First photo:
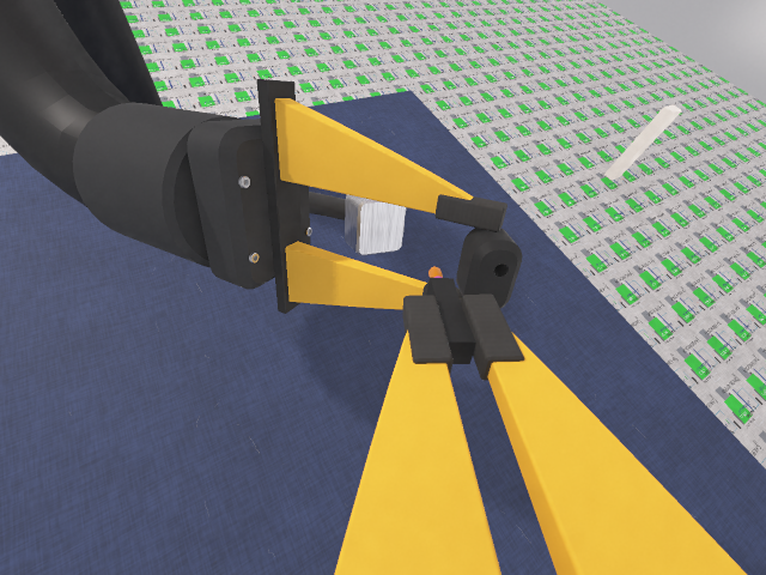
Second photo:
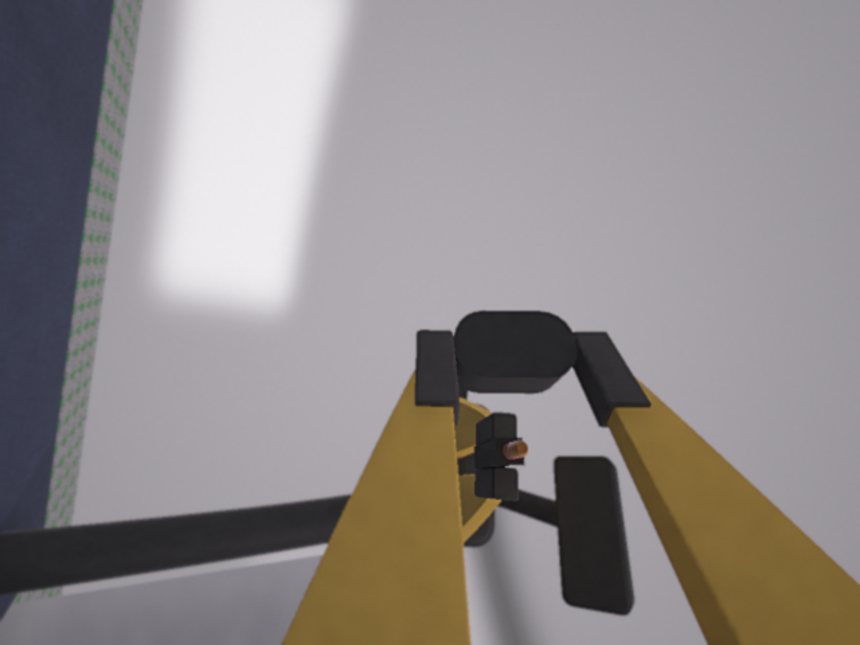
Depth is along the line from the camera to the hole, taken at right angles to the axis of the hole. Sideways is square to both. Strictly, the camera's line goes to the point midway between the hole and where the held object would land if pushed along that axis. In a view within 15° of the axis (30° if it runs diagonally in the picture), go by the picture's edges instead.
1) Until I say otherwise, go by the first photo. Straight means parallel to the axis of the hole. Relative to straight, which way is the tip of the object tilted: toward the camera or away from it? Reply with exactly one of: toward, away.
toward

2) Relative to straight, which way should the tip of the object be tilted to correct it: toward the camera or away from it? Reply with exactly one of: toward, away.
away

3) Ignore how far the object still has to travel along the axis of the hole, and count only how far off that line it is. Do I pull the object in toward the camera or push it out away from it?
Push it out away from the camera, 11.4 mm.

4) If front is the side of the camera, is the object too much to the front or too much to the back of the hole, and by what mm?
Too much to the front, 11.4 mm.

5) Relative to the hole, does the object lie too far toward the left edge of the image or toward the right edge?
It lies too far toward the left edge.

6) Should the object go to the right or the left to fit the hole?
It should go to the right.
